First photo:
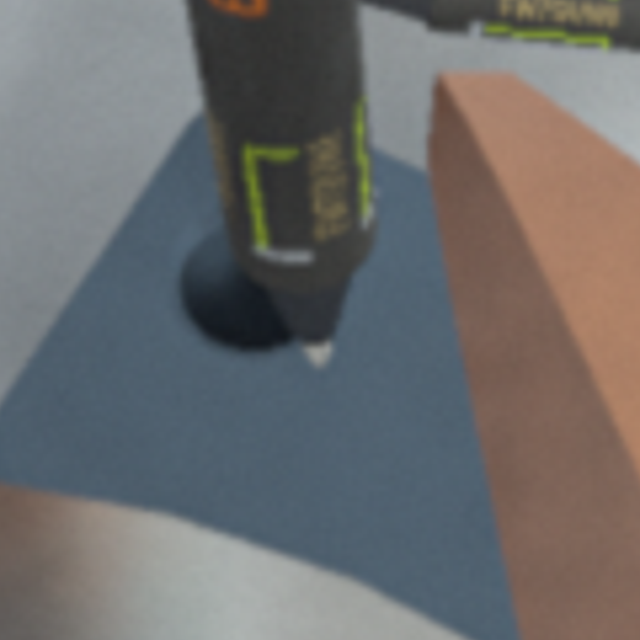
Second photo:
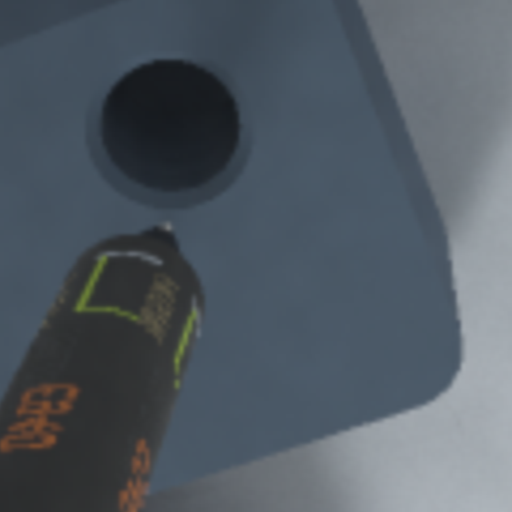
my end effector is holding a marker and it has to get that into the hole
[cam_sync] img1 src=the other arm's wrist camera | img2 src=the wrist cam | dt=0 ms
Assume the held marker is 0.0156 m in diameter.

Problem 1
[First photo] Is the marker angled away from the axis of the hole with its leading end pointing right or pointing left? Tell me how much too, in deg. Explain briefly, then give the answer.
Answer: Leading end at (318, 360)
50 mm back along its center line: (284, 96)
If it were straight, that would be at (346, 113)
The difference has a component of 63.1 px left
At about 10.62 px/mm, that's 63.1 / 10.62 = 5.9 mm
Its back end leans asin(5.9 / 50) = 7° that way, so its leading end points right
So: 7° right
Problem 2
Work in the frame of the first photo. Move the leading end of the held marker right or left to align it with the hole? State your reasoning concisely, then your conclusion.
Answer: Leading end at (318, 360), hole at (251, 279)
Gap along the axis ≈ 0.2 mm
Pushed straight in, it lands at (318, 361)
Its miss has a component of 74.2 px right
Scale that way ≈ 8.83 px/mm
Offset = 74.2 / 8.83 = 8.4 mm
So: left
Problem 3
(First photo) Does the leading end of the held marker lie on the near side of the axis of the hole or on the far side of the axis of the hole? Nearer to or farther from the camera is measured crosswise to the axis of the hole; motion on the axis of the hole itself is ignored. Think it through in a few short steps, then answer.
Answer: The first photo: leading end at (318, 360), hole at (251, 279)
The second photo: leading end at (165, 228), hole at (169, 131)
Let g be the gap along the axis, d the offset away from the first photo's camera, and s the offset to the right in the first photo
s ≈ 8.4 mm
In the first photo it looks -8.2 mm out along the axis: 0.48 g + 0.87 d - 0.03 s = -8.2
In the second photo it looks 11.7 mm out along the axis: 0.36 g - 0.76 d + 0.54 s = 11.7
Solving: g = 0.3 mm, d = -9.3 mm
So: near side
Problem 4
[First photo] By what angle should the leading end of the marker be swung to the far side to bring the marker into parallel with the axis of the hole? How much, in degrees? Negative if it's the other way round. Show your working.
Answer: If it were straight, the marker would be seen about 27° from end-on
It's seen about 29° from end-on
Its back end leans 29 - 27 = 2° to the far side, so its leading end points to the near side
So: 2
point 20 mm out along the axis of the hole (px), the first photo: (256, 188)
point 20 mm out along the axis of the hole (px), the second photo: (158, 195)
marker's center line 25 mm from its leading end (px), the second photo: (136, 295)
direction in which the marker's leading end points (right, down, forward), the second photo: [0.16, -0.34, 0.93]
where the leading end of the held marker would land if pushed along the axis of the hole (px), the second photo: (165, 228)
